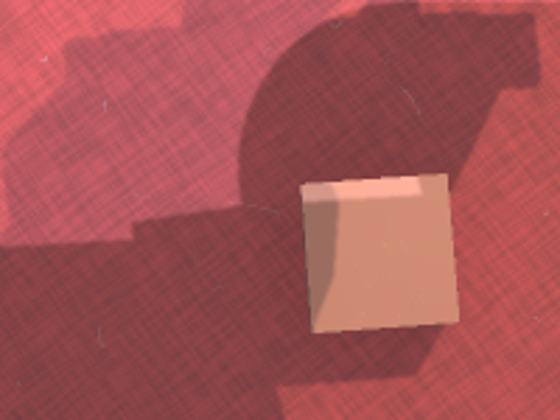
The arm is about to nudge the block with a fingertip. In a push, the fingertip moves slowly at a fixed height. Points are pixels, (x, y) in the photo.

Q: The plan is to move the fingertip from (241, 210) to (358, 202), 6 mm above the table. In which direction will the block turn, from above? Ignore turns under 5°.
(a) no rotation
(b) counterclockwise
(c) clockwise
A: c
